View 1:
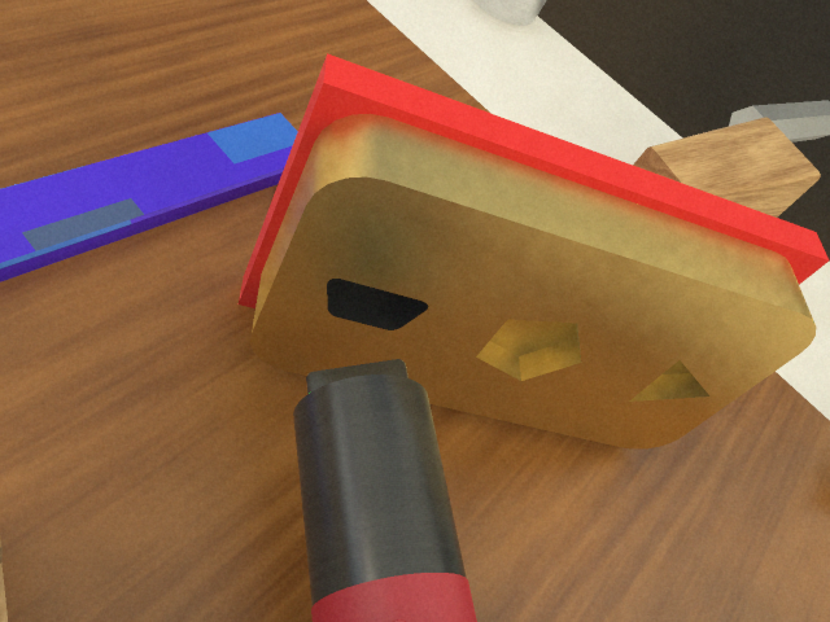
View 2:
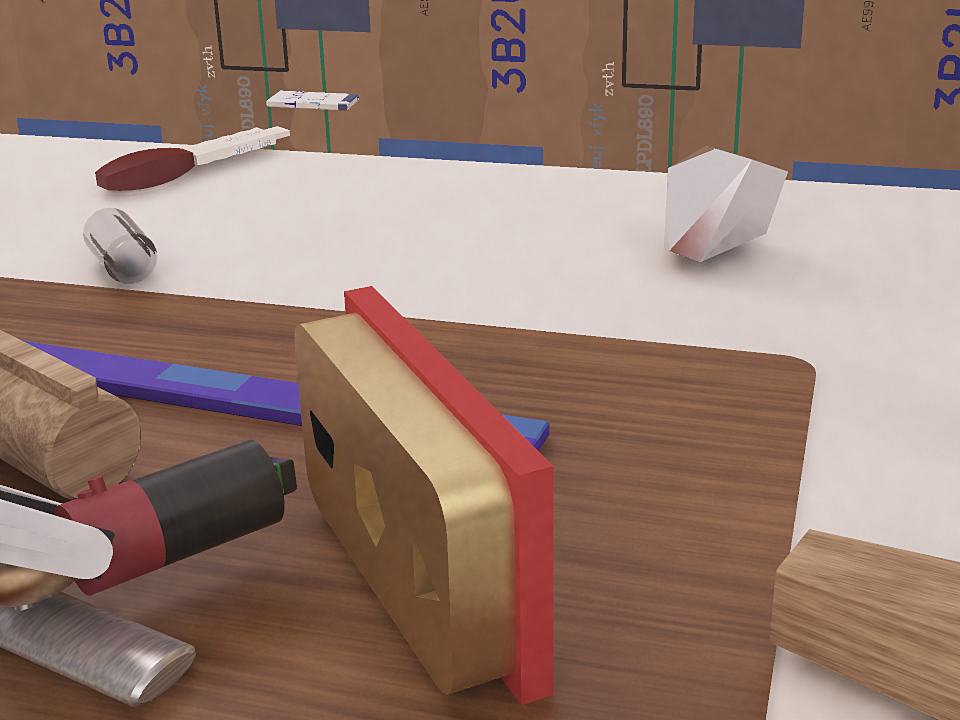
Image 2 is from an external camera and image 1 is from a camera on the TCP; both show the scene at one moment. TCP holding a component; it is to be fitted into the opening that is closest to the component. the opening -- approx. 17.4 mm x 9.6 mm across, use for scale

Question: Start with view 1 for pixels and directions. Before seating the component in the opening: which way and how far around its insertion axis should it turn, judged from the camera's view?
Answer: clockwise 22.7°
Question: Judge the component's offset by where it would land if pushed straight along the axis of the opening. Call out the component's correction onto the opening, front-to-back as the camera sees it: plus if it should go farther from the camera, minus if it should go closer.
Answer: -6 mm
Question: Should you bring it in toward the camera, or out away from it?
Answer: In toward the camera
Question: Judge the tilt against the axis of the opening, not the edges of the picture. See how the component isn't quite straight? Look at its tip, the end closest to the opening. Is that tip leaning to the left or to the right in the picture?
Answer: Left
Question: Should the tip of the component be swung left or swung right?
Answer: It should be swung right.
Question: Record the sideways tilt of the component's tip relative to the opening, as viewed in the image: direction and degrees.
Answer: Left, 10.6°
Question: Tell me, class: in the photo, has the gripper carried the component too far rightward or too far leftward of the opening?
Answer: It has carried it too far leftward.
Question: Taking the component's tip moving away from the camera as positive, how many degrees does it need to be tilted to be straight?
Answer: 3.6°
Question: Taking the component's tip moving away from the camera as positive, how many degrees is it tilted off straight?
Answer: -3.6°
